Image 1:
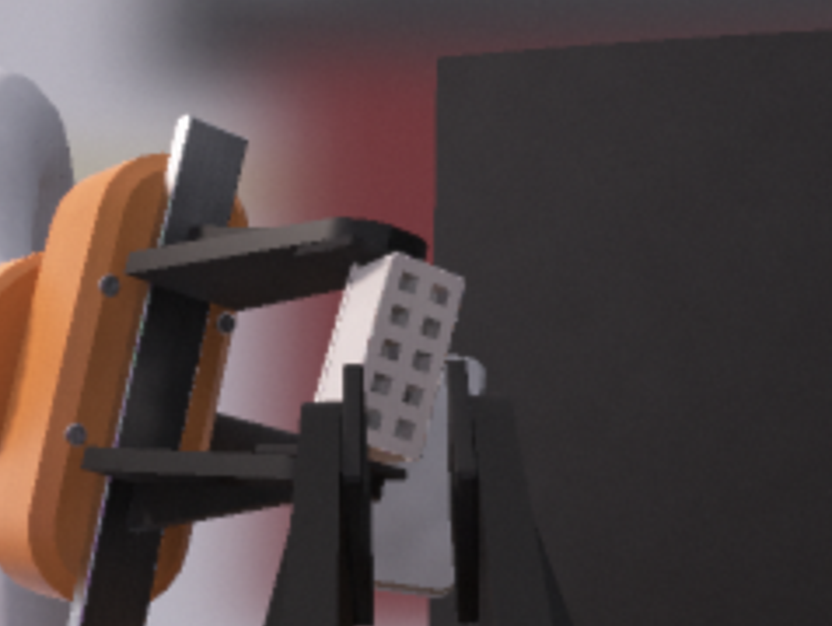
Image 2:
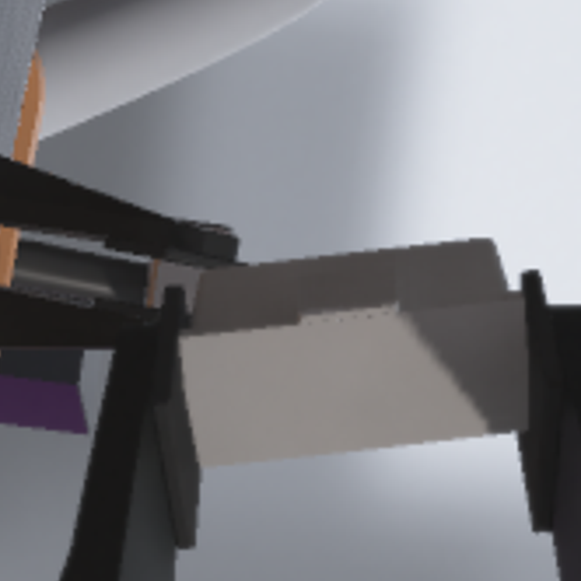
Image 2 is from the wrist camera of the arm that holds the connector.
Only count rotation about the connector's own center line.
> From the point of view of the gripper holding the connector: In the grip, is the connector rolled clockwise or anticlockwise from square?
anticlockwise
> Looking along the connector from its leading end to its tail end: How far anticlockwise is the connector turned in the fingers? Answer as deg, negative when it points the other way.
-4
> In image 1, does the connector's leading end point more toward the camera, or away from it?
toward
